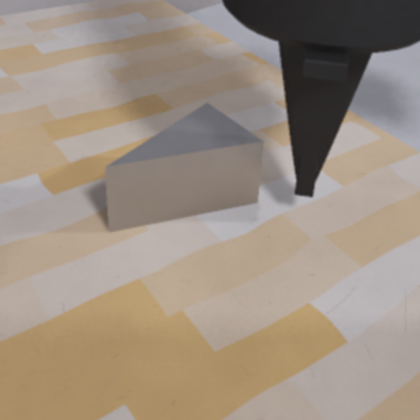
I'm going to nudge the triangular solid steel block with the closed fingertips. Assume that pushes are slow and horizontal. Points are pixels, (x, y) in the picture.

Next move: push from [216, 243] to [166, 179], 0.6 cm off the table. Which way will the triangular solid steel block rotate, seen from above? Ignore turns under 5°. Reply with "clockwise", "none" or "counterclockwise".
clockwise
